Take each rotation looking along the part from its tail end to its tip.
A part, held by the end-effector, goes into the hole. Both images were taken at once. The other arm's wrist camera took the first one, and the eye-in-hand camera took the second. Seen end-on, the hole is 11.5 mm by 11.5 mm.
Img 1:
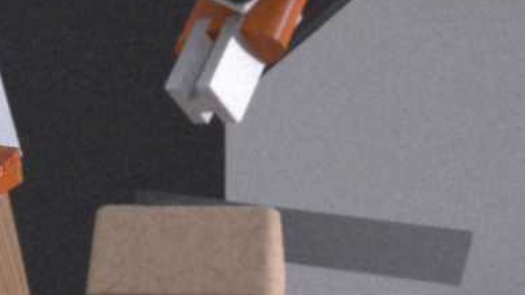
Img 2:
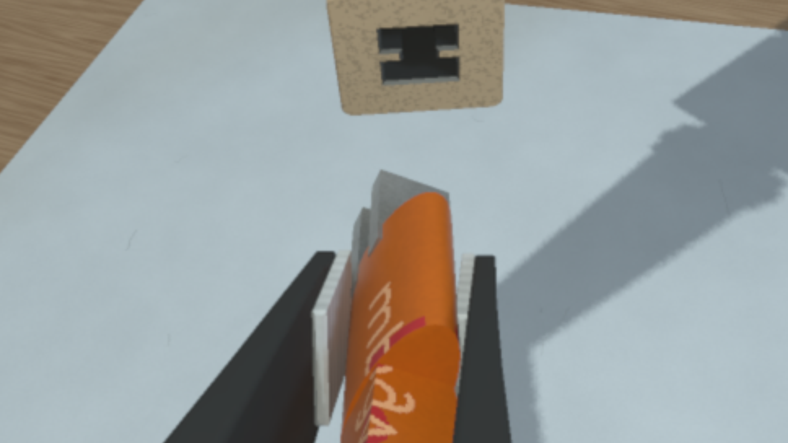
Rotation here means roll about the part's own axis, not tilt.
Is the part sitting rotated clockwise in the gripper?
Yes
